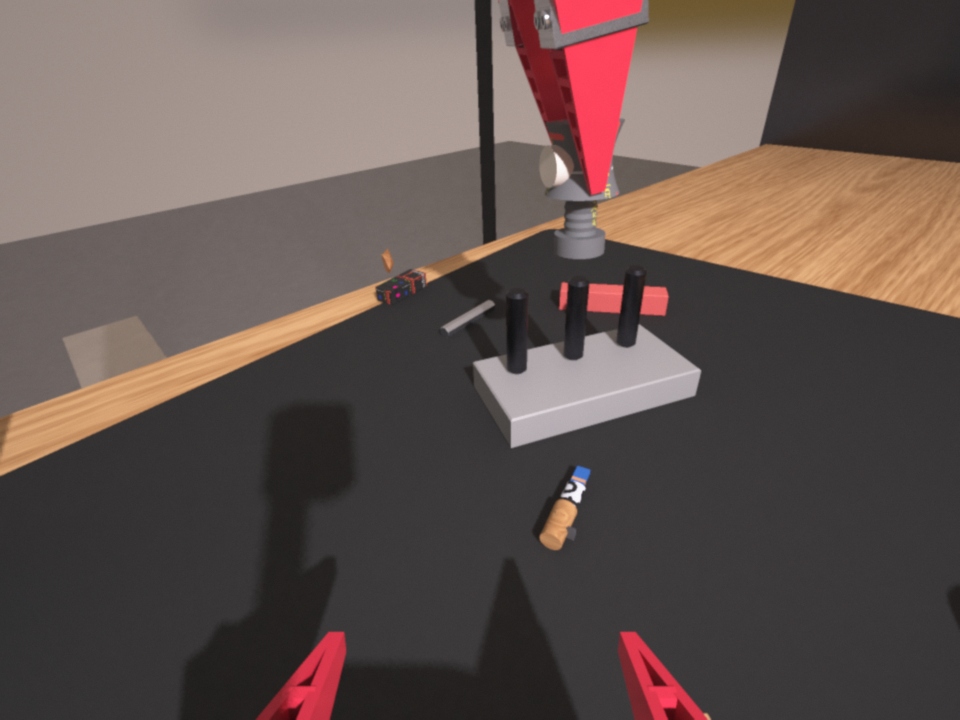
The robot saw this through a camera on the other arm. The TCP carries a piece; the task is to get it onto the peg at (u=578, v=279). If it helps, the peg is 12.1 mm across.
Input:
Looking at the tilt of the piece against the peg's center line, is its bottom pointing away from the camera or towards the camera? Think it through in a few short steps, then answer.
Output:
If it were straight, the piece would be seen about 69° from end-on
It's seen about 72° from end-on
Its top leans 72 - 69 = 3° away from the camera, so its bottom points towards the camera
Answer: towards

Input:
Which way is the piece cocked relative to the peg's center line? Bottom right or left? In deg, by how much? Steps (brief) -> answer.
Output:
Bottom at (578, 251)
30 mm back along its center line: (581, 186)
If it were straight, that would be at (583, 187)
The difference has a component of 1.8 px left
At about 2.28 px/mm, that's 1.8 / 2.28 = 0.8 mm
Its top leans asin(0.8 / 30) = 2° that way, so its bottom points right
Answer: 2° right

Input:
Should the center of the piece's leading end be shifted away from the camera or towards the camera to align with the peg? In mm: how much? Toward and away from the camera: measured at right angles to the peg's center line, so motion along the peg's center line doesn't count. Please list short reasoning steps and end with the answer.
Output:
Bottom at (578, 251), peg at (578, 279)
Gap along the axis ≈ 28.0 mm
Pushed straight on, it lands at (575, 304)
Its miss has a component of 25.3 px towards the camera
Scale that way ≈ 0.8 px/mm
Offset = 25.3 / 0.8 = 31.6 mm
Answer: 31.6 mm away

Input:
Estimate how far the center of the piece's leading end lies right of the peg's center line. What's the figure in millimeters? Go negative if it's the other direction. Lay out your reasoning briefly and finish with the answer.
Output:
Bottom at (578, 251), peg at (578, 279)
Gap along the axis ≈ 28.0 mm
Pushed straight on, it lands at (575, 304)
Its miss has a component of 2.1 px left
Scale that way ≈ 1.9 px/mm
Offset = 2.1 / 1.9 = 1.1 mm
Answer: -1.1

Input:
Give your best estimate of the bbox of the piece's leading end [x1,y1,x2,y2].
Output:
[554, 244, 603, 259]

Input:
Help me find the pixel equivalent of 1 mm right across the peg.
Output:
1.8

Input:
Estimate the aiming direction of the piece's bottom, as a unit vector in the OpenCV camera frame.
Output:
[0.05, 0.88, 0.48]

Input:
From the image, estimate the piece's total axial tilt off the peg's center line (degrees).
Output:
3
